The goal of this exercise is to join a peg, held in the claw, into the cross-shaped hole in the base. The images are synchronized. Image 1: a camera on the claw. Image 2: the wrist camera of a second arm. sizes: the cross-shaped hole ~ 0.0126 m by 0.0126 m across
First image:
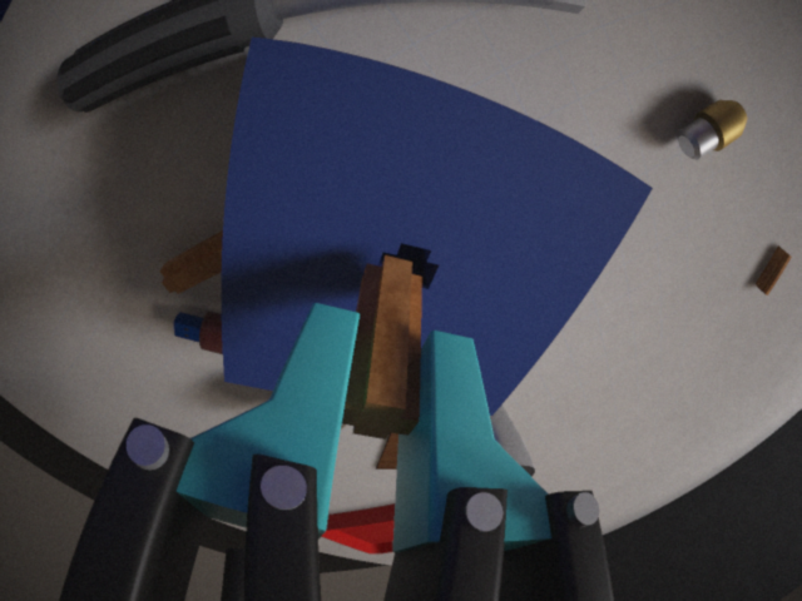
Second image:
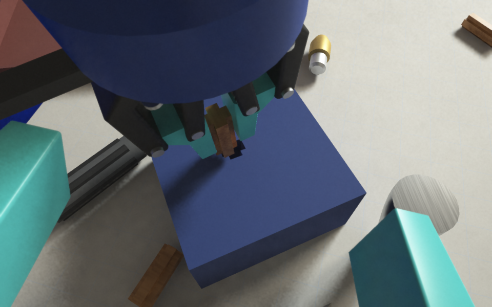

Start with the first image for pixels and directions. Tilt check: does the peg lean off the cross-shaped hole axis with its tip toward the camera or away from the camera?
toward
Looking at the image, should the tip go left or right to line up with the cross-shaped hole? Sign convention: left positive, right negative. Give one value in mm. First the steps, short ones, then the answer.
Tip at [391, 279], cross-shaped hole at [406, 271]
Gap along the axis ≈ 3.9 mm
Pushed straight in, it lands at [389, 268]
Its miss has a component of 16.3 px left
Scale that way ≈ 4.74 px/mm
Offset = 16.3 / 4.74 = 3.4 mm
So: -3.4
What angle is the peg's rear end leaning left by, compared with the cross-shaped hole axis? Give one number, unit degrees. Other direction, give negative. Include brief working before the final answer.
Tip at [391, 279]
30 mm back along its center line: [377, 414]
If it were straight, that would be at [406, 404]
The difference has a component of 31.5 px left
At about 6.93 px/mm, that's 31.5 / 6.93 = 4.5 mm
Its rear end leans asin(4.5 / 30) = 9° that way, so its tip points right
So: 9
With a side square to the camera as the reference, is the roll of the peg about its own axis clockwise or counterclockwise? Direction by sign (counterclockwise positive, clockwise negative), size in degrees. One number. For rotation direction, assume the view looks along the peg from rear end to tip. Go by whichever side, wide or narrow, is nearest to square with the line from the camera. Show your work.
Across its tip, its midline runs from [364, 273] to [417, 286]
Square to the camera, that would run from [363, 276] to [418, 282]
So it's rolled about 10° clockwise
So: -10
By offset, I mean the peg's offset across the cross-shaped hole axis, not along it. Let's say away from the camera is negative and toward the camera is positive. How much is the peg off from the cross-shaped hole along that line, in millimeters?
+1.3 mm
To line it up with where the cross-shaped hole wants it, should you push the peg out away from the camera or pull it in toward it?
Push out
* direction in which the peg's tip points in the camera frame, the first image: [0.05, -0.70, 0.71]
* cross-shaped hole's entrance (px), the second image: [231, 147]
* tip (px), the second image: [224, 146]
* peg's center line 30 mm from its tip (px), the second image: [216, 117]
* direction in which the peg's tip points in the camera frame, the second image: [0.05, 0.38, 0.92]
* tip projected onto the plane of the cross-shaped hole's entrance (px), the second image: [225, 150]
